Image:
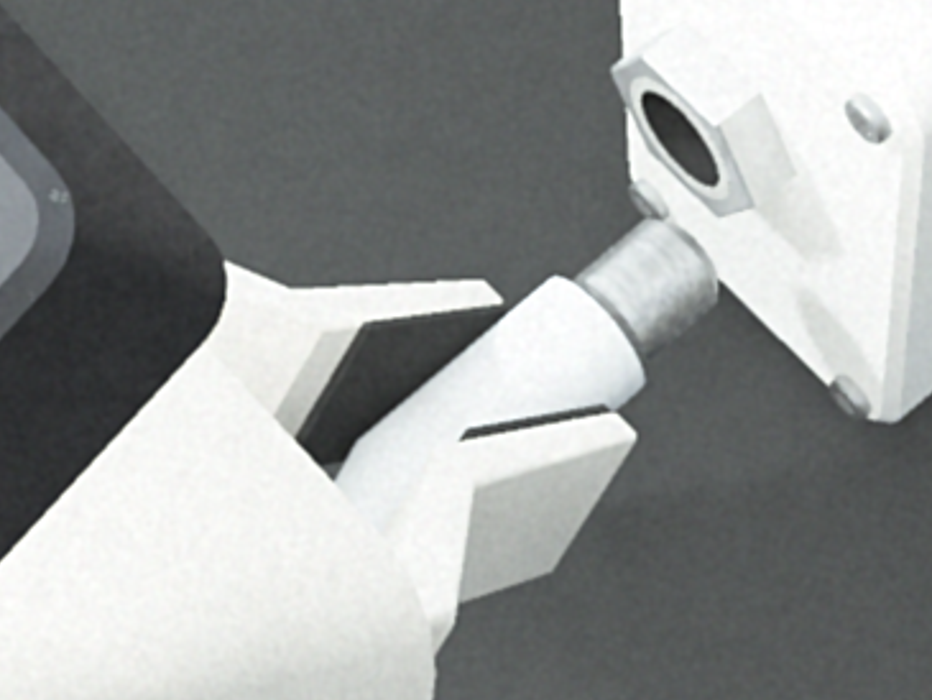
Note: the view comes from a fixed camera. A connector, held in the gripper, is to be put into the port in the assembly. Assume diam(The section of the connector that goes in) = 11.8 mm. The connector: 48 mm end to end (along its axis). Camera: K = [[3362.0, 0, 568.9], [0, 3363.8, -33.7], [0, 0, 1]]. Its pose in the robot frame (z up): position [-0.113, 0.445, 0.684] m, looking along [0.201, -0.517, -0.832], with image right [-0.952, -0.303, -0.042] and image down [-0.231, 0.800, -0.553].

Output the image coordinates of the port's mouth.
(680, 138)
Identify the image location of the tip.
(691, 252)
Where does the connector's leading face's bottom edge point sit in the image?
(715, 281)
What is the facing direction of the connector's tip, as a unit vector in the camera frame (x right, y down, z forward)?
[0.73, -0.58, 0.35]
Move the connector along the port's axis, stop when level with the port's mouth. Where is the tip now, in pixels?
(707, 239)
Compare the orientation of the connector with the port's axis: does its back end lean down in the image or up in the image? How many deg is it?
down, 2 degrees
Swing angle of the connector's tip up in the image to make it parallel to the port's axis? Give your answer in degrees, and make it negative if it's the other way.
-2
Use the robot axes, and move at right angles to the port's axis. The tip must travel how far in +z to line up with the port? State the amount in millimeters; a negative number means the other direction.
15.9
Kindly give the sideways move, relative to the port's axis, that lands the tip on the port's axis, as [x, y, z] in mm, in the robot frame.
[3.5, -2.2, 15.9]
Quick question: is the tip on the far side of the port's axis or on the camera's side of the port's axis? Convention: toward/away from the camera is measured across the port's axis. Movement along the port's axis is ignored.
far side
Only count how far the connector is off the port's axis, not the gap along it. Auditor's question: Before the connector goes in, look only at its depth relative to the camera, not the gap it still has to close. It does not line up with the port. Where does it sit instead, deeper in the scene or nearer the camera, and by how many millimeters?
Deeper in the scene, 12.9 mm
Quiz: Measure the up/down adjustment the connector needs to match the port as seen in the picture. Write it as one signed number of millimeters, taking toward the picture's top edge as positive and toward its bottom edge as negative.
+10.1 mm
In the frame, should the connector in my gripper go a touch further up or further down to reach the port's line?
up
